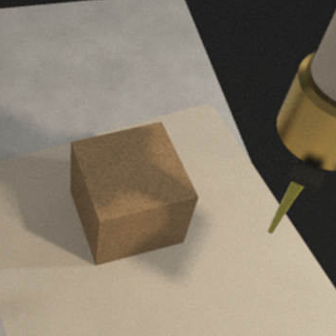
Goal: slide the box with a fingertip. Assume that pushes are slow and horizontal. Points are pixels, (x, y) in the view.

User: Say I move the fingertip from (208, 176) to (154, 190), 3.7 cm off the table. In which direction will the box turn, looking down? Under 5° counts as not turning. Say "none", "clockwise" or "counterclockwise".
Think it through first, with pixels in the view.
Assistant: In the view, it goes mostly left.
The center of mass is at (128, 193). Projected to the push's height, it's at (127, 197).
The push's line passes through the center of mass.
Pushing left, through the center of mass, slides it with almost no turn.
Answer: none
